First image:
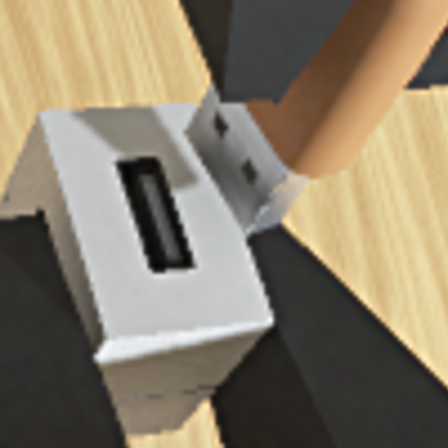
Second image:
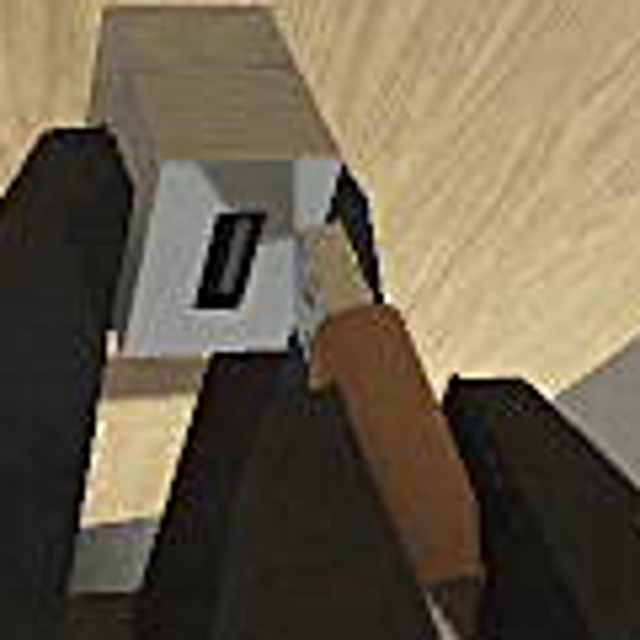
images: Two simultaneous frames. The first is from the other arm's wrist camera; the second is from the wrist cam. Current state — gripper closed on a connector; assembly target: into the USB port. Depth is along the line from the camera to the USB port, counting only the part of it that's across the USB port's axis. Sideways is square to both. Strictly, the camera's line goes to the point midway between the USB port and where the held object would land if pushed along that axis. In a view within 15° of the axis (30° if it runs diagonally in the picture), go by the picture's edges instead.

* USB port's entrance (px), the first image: [155, 213]
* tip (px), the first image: [231, 178]
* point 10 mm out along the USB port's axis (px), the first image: [193, 149]
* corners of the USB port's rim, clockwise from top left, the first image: [113, 159], [158, 156], [197, 268], [150, 273]
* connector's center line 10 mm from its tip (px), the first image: [271, 113]
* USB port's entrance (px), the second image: [229, 262]
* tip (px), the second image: [315, 270]
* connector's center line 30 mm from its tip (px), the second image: [412, 535]
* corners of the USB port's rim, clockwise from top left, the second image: [216, 212], [267, 210], [240, 308], [192, 310]
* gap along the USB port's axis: 2.9 mm
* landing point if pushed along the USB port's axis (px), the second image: [306, 248]
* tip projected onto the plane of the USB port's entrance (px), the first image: [220, 195]
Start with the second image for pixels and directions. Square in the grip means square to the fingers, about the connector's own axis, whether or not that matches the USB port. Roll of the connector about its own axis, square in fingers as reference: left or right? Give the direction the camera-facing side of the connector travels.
left
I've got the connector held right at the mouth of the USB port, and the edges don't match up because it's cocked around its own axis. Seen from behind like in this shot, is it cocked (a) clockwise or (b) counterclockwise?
b
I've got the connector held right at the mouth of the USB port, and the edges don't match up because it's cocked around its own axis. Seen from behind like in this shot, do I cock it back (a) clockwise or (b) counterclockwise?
a
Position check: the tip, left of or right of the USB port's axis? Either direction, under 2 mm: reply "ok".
right
